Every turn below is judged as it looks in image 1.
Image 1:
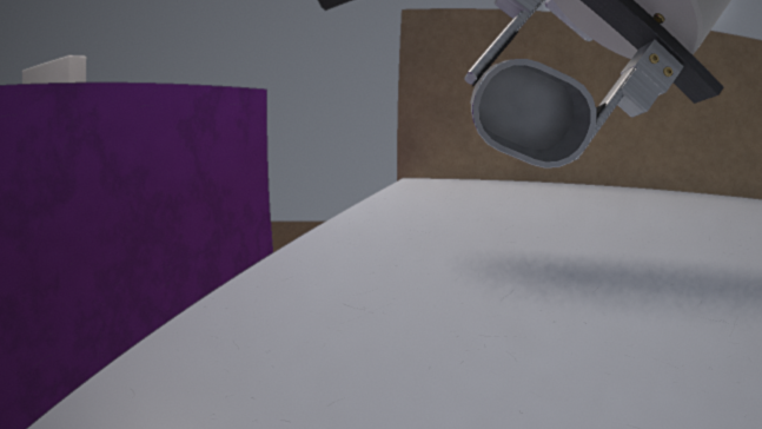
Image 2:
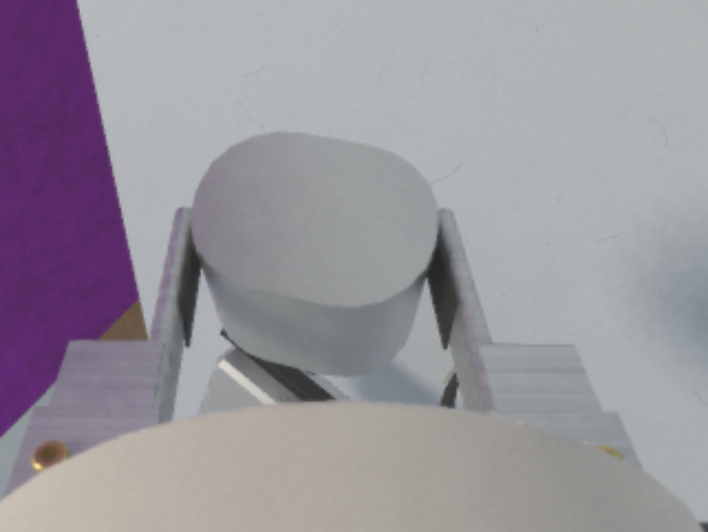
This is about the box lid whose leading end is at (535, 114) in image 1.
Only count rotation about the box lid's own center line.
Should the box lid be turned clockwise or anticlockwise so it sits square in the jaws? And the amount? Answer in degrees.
clockwise, 15°
